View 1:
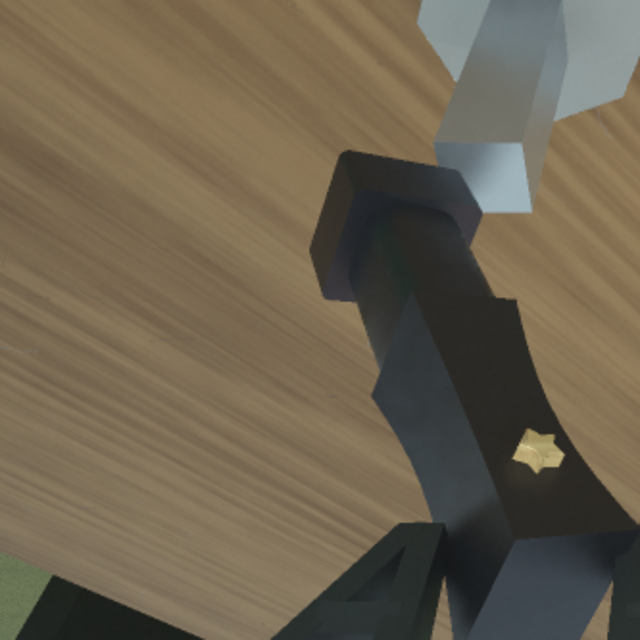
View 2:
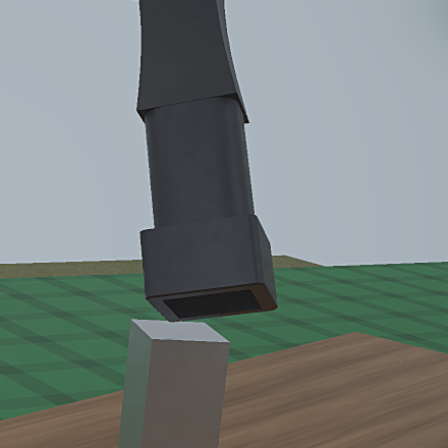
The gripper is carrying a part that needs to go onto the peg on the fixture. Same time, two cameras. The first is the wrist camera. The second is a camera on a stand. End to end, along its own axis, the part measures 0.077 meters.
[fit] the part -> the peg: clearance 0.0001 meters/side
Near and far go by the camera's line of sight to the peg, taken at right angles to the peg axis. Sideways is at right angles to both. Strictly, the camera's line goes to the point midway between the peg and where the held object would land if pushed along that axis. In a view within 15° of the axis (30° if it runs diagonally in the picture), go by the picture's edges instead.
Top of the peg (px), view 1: (484, 178)
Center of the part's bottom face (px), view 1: (386, 212)
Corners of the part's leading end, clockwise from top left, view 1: (340, 147), (463, 170), (426, 268), (306, 255)
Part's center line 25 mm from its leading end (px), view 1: (424, 301)
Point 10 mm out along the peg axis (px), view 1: (472, 215)
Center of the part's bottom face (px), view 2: (213, 304)
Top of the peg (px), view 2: (179, 330)
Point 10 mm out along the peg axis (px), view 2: (184, 278)
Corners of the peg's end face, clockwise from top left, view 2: (130, 319), (204, 322), (230, 342), (152, 339)
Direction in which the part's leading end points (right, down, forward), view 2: [0.03, 0.95, -0.31]
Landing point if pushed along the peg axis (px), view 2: (207, 351)
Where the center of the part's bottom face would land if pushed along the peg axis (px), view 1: (399, 180)

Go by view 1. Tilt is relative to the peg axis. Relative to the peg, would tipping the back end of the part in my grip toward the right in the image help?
No

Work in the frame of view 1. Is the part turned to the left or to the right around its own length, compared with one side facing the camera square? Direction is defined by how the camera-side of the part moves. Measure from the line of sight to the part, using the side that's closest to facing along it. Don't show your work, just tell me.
Right

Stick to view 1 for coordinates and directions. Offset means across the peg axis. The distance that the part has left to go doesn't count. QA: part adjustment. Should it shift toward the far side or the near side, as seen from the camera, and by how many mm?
Near side, 6.9 mm

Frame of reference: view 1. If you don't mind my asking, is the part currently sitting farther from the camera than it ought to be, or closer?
farther

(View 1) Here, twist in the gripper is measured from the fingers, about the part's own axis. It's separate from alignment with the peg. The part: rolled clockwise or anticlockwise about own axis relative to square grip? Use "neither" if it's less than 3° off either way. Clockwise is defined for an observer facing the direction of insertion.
Clockwise

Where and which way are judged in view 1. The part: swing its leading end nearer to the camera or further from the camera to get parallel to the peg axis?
Nearer

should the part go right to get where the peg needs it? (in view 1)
yes

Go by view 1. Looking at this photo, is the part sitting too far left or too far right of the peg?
It's sitting too far left.

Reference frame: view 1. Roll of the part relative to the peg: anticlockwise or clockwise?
Clockwise
